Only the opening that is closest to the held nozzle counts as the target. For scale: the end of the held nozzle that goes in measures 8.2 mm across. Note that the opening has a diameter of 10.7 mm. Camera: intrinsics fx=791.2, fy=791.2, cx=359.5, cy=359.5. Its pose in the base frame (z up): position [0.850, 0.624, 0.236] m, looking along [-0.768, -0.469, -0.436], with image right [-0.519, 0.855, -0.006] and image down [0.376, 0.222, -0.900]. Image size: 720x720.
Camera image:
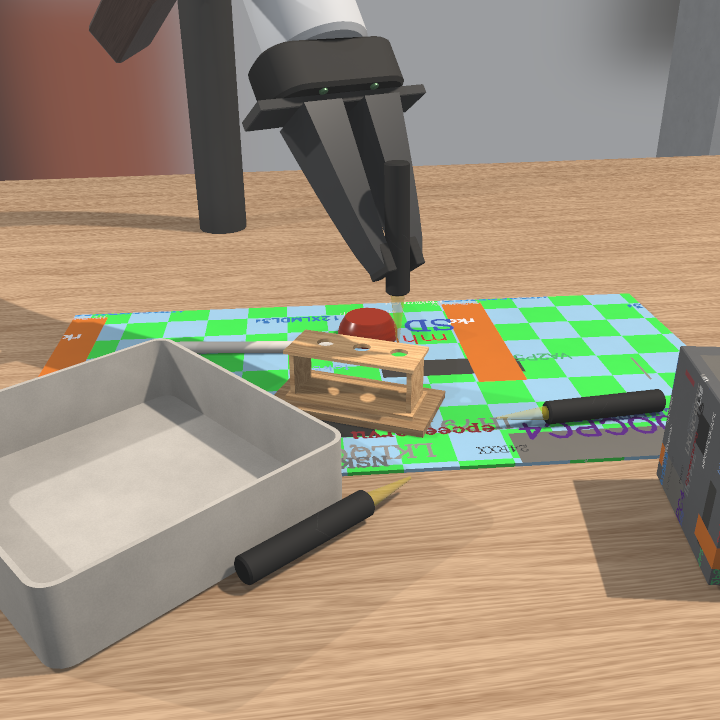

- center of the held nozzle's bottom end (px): (397, 342)
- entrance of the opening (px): (399, 352)
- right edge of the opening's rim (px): (408, 352)
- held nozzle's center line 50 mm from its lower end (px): (397, 259)
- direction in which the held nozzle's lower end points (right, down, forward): [0.02, 0.91, 0.41]
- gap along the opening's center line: 7.3 mm
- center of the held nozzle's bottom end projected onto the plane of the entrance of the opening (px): (397, 353)
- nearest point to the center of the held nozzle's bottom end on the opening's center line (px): (399, 341)
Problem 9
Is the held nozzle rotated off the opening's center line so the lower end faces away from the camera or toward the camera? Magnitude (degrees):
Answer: toward, 2°
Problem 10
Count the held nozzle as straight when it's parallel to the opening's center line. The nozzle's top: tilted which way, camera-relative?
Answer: Away from the camera.
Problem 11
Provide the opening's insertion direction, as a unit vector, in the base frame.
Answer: [0.00, 0.00, -1.00]
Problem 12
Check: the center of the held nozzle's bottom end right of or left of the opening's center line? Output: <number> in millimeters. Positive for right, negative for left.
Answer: -0.8
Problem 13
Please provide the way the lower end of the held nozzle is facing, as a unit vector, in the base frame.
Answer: [0.02, 0.03, -1.00]
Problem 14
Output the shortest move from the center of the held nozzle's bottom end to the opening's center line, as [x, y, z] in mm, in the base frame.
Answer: [-1.6, 0.0, 0.0]
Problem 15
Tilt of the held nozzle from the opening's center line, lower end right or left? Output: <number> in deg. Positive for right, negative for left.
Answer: 1
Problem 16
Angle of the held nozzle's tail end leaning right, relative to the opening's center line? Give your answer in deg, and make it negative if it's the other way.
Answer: -1
